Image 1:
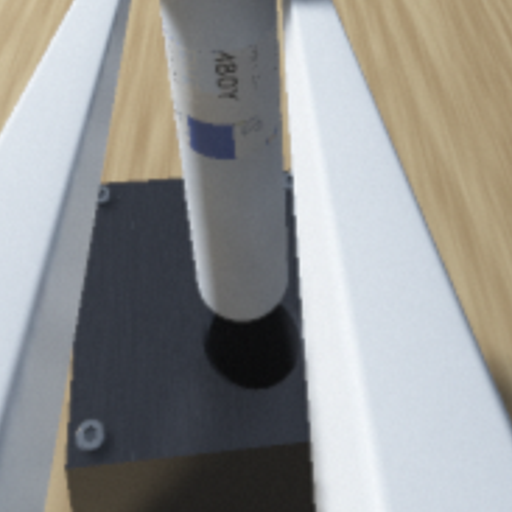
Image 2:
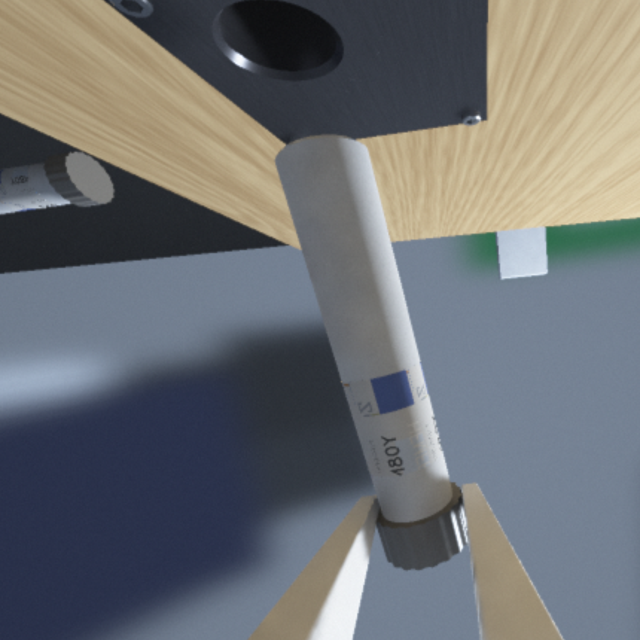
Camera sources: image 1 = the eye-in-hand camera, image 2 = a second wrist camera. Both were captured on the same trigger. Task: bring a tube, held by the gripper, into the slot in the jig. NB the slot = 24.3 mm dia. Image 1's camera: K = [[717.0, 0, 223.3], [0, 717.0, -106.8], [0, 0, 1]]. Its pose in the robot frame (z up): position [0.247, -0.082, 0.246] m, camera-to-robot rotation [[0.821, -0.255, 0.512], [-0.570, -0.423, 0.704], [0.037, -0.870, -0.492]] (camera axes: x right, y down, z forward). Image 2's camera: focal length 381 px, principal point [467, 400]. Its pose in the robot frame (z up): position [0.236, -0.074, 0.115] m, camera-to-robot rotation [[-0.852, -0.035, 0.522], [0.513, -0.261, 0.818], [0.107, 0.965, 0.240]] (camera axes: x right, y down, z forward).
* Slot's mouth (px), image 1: [254, 336]
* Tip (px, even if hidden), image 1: [243, 277]
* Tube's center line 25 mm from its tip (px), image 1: [237, 211]
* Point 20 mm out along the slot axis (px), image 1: [259, 290]
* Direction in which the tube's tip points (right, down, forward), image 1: [0.07, 0.87, 0.48]
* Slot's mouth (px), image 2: [282, 45]
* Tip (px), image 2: [321, 154]
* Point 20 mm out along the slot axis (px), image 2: [300, 145]
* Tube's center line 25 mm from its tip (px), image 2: [350, 259]
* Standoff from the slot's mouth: 21.5 mm
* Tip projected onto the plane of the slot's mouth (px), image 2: [303, 50]
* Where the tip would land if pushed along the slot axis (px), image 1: [239, 326]
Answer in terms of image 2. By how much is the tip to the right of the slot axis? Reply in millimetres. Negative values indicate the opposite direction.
4.4
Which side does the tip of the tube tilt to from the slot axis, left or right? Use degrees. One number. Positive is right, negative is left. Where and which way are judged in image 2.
-6
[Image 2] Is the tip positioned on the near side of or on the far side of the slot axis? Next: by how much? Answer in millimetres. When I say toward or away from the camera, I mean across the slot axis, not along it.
1.2 mm to the far side
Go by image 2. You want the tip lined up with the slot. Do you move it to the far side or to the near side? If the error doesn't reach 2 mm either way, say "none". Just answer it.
none
